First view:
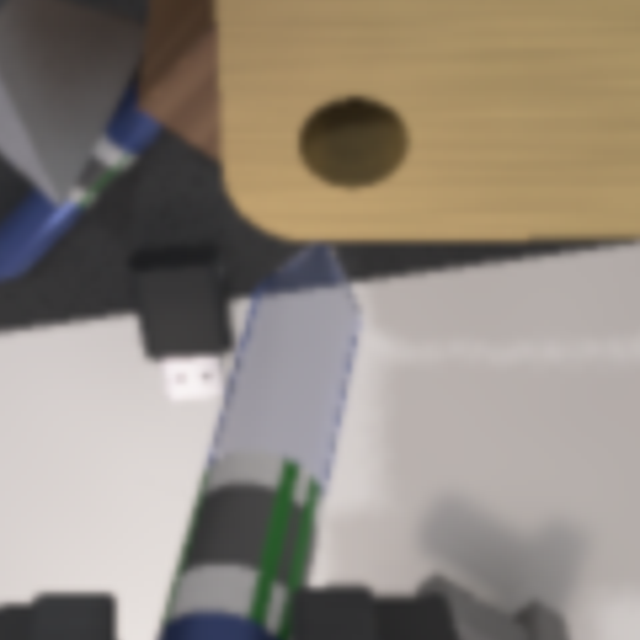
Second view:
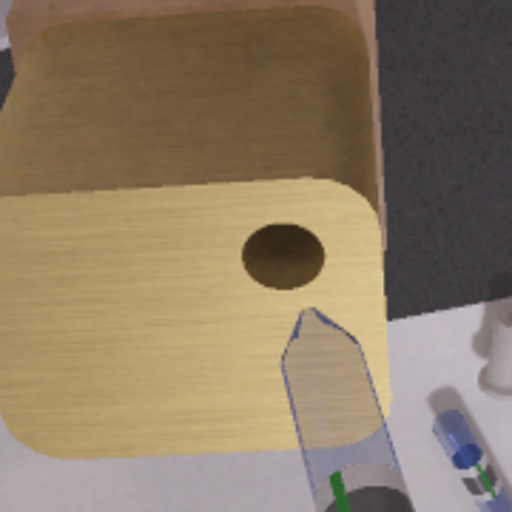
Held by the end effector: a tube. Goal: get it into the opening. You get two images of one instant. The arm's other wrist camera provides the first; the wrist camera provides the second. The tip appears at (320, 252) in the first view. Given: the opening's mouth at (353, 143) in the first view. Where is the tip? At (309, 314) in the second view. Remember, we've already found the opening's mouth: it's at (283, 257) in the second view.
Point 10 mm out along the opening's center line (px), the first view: (357, 204)
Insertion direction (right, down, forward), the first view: [0.00, -0.55, 0.84]
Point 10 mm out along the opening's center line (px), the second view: (281, 305)
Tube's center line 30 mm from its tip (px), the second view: (359, 493)
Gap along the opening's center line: 0.015 m
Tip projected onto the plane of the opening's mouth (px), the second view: (309, 243)
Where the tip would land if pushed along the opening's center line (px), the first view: (317, 160)
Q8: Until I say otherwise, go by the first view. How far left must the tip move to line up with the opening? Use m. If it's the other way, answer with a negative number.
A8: -0.004
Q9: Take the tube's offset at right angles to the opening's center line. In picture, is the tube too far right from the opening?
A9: No
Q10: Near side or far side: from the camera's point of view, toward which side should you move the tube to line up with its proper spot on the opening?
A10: Near side
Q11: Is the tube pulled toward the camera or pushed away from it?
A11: pushed
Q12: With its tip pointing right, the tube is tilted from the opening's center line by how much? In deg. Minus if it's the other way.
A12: 10
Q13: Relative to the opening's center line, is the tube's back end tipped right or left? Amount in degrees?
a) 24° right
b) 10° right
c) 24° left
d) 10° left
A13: d
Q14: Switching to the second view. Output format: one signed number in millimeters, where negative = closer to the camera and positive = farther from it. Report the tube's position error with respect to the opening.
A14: -2
